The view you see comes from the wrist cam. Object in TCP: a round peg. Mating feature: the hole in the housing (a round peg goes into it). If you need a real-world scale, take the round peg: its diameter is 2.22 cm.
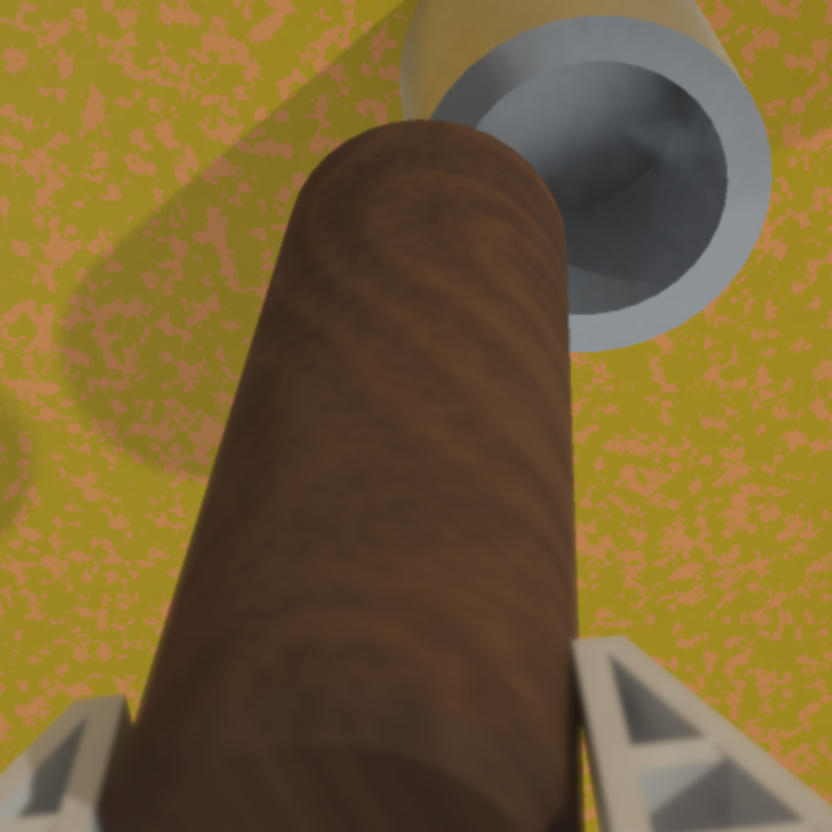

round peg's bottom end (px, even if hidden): (427, 242)
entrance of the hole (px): (591, 192)
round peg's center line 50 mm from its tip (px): (376, 625)
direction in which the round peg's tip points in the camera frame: [0.05, -0.51, 0.86]
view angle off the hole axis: 24.4 degrees
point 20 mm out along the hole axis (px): (624, 296)
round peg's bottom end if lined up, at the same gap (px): (608, 246)
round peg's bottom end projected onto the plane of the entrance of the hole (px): (422, 189)
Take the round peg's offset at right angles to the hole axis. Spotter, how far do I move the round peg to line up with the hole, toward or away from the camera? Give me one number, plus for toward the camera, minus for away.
-4 mm
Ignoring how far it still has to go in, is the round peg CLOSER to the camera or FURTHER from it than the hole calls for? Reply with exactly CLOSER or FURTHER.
CLOSER
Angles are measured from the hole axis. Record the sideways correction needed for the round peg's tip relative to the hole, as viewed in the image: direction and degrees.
Left, 5.6°
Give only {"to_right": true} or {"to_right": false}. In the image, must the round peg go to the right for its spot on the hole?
{"to_right": true}
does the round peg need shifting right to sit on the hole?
yes
